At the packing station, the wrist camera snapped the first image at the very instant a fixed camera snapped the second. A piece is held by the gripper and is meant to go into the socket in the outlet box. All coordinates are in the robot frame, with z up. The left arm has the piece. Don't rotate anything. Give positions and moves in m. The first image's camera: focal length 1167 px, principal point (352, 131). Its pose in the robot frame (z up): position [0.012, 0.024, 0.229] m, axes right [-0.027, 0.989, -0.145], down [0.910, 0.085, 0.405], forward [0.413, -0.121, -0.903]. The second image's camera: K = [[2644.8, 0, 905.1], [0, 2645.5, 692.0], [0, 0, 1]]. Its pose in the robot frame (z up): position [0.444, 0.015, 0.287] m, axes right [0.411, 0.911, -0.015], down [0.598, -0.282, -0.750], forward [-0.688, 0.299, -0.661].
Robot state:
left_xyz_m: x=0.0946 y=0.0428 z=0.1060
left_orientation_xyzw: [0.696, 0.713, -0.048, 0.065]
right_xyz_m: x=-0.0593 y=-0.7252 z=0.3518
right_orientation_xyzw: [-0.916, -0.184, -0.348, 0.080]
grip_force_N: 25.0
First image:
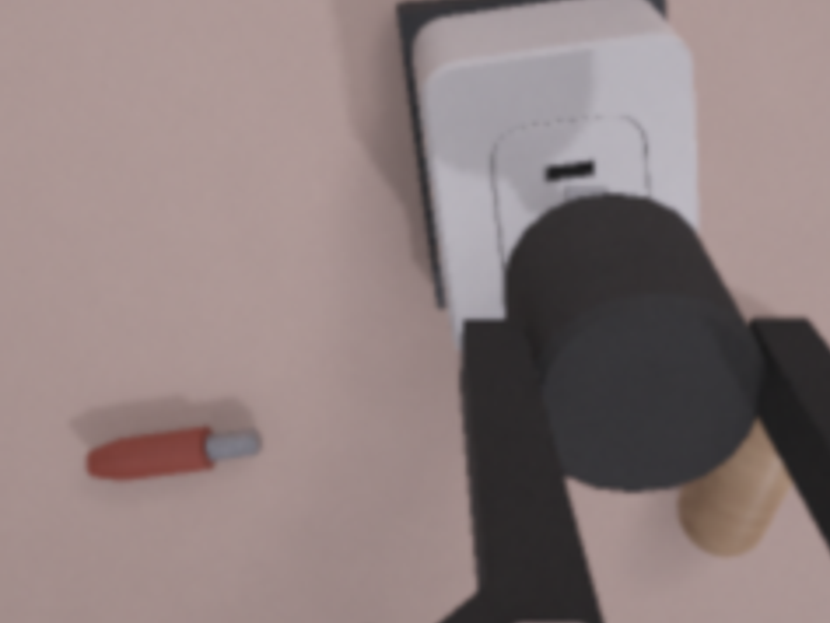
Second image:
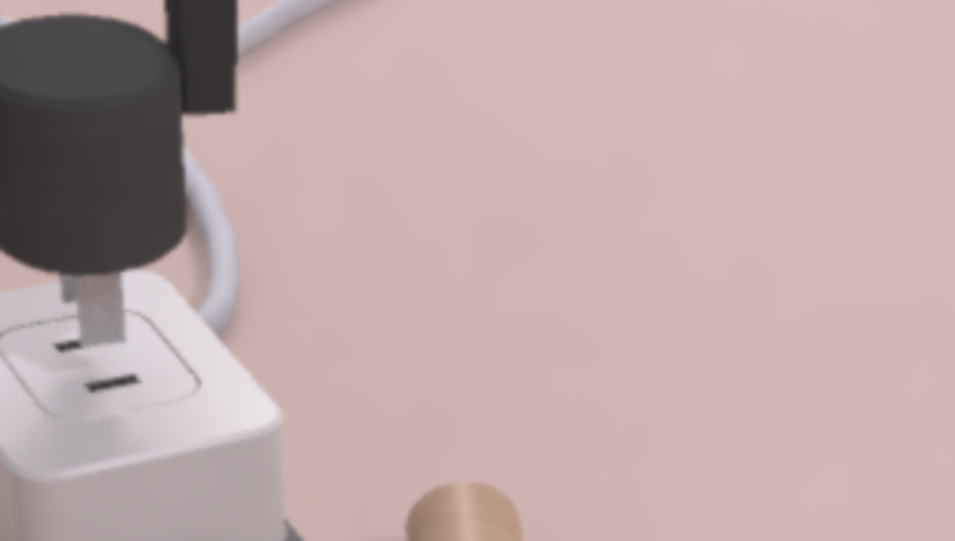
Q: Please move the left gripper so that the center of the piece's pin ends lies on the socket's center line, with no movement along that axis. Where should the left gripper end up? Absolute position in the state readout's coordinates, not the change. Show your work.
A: Now at x=0.0946 y=0.0428 z=0.1060
Move by x=0.0002 y=0.0000 z=0.0000
x: 0.0946 + 0.0002 = 0.0948
y: 0.0428 + 0.0000 = 0.0428
z: 0.1060 + 0.0000 = 0.1060
So: x=0.0948 y=0.0428 z=0.1060
